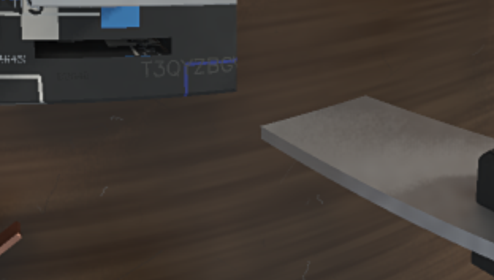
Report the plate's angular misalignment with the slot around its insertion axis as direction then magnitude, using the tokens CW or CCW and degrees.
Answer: CCW 3
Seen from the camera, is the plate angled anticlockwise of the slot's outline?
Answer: Yes
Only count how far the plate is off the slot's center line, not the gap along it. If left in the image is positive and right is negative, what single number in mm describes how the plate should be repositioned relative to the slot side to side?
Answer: +39.1 mm
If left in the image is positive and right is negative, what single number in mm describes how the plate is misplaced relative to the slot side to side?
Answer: -39.1 mm
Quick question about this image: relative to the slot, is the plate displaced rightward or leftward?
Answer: It's displaced rightward.
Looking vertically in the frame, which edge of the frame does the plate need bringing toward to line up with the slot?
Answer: The top edge
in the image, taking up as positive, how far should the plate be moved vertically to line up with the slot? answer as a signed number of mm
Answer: +15.2 mm
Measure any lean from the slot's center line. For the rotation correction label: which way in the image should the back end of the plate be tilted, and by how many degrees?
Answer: Left, 9°
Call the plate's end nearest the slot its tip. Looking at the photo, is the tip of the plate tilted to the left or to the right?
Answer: To the left.
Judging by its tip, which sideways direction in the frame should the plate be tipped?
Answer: Right
